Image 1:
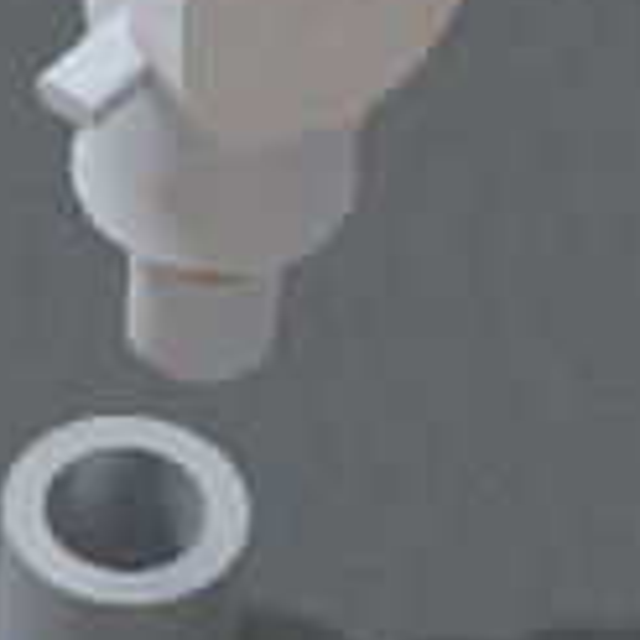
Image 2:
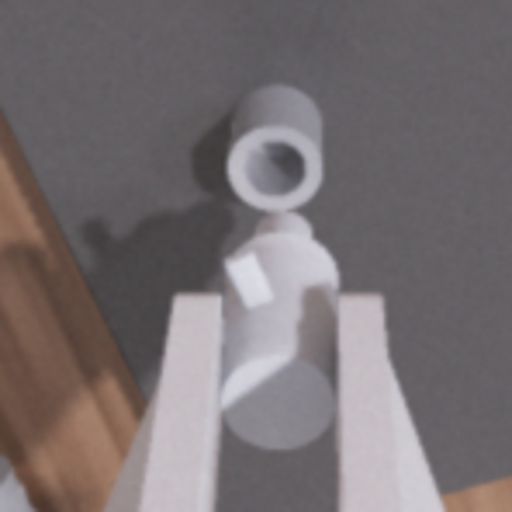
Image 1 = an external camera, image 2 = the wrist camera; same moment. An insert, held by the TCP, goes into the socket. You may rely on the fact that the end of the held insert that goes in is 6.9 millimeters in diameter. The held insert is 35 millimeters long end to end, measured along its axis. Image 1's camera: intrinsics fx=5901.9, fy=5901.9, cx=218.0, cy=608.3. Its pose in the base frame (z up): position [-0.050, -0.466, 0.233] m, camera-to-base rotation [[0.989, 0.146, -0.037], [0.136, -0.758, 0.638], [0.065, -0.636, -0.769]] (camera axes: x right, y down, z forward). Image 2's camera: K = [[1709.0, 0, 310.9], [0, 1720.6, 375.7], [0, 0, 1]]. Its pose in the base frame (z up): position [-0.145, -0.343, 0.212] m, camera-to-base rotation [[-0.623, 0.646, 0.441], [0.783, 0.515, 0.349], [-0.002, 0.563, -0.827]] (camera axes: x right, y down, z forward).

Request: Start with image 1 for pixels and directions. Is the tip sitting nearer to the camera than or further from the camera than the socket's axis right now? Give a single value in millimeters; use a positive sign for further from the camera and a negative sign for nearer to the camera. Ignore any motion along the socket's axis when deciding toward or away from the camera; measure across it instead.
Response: 3.2
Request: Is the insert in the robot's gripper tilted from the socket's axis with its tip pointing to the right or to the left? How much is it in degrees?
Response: 0°
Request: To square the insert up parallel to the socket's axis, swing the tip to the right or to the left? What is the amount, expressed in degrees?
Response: 0°
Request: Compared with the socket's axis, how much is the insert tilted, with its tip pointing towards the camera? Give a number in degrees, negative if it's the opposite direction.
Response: 0
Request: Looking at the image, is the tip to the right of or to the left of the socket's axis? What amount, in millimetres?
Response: 2.7 mm right
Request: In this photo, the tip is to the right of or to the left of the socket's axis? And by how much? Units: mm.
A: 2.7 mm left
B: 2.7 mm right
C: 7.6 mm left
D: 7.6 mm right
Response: B
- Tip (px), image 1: (199, 330)
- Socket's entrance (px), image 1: (125, 508)
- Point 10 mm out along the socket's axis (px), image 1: (137, 367)
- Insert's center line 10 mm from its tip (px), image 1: (213, 181)
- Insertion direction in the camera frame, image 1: [-0.07, 0.64, 0.77]
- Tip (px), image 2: (283, 235)
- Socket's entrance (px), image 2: (275, 169)
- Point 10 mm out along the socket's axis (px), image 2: (273, 208)
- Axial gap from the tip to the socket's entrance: 9.4 mm
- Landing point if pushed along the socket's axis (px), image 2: (284, 197)
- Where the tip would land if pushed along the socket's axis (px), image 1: (187, 463)
